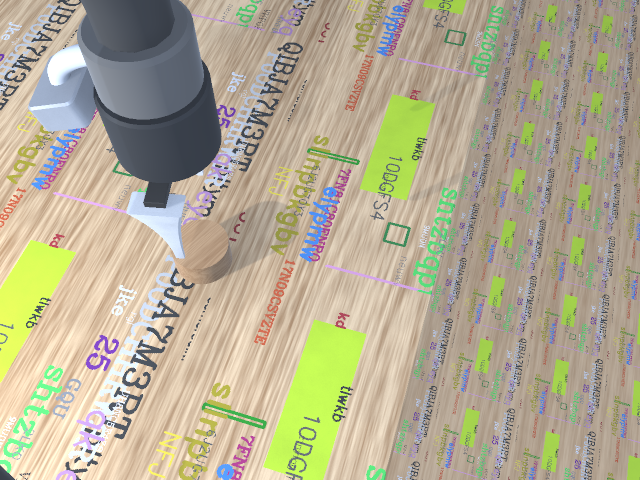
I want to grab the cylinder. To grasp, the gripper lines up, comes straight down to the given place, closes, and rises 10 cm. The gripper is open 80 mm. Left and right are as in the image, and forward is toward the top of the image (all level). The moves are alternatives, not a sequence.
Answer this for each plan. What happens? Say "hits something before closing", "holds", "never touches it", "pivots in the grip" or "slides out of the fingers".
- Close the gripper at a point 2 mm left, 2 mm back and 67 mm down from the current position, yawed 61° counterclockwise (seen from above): holds
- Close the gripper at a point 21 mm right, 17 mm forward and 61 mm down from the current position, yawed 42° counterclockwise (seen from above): slides out of the fingers
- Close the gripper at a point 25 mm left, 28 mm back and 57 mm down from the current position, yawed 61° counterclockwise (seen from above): never touches it
